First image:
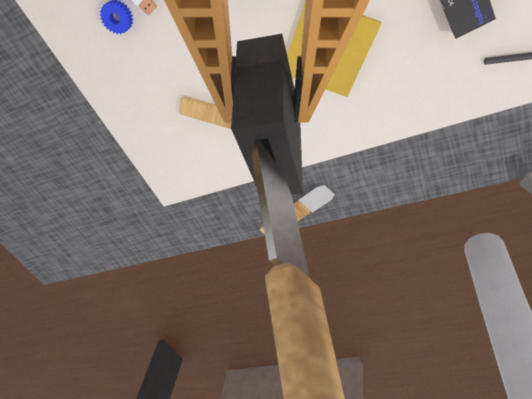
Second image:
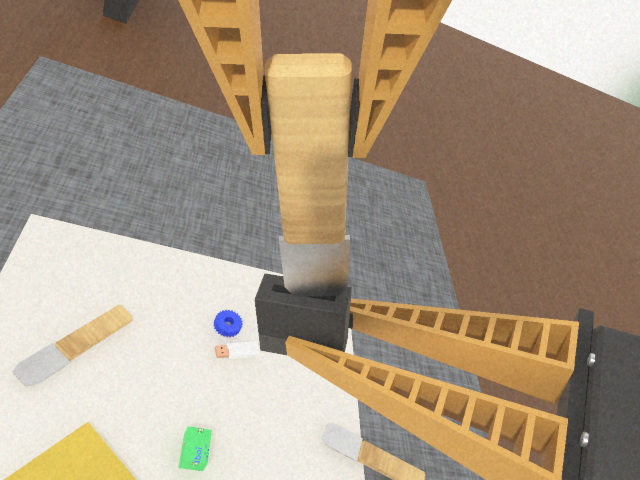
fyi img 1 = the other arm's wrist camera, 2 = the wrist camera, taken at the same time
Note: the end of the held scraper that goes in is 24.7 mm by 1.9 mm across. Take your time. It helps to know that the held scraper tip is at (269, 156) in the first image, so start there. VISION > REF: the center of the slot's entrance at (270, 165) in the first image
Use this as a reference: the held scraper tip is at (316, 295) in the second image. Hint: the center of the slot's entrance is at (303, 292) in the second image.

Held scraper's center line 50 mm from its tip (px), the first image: (301, 320)
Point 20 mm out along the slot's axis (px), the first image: (270, 223)
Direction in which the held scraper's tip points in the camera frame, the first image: [-0.15, -0.83, 0.54]
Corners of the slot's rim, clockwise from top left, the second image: (273, 284), (336, 294), (334, 301), (270, 290)
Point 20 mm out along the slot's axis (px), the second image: (303, 258)
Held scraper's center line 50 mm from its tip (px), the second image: (313, 216)
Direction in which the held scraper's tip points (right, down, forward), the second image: [0.01, 0.60, 0.80]
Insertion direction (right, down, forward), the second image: [-0.01, 0.72, 0.69]
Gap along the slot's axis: 0.4 mm
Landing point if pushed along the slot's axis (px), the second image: (316, 295)
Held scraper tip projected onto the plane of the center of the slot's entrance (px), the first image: (269, 154)
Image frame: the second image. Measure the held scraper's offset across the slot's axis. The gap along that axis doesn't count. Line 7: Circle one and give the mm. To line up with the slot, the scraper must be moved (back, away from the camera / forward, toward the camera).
Back, away from the camera, 1.8 mm
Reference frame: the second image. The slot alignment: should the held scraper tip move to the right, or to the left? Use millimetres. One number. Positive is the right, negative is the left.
-5.2
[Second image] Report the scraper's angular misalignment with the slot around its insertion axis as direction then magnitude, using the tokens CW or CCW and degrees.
CCW 12
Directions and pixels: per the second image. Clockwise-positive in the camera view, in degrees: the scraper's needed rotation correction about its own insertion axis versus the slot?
12°
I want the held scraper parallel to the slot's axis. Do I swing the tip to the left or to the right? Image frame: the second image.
Left
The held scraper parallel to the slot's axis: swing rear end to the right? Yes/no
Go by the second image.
Yes
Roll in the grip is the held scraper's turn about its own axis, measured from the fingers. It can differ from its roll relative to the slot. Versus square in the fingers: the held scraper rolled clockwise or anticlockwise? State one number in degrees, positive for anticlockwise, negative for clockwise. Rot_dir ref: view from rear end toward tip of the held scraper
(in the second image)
0
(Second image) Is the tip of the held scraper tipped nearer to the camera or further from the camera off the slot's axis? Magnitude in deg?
Further, 9°
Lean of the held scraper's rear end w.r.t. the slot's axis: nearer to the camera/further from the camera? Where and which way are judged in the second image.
Nearer
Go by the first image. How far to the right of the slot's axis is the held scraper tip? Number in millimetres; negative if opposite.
-0.5
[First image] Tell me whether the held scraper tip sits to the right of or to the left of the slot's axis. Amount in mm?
Left, 0.5 mm
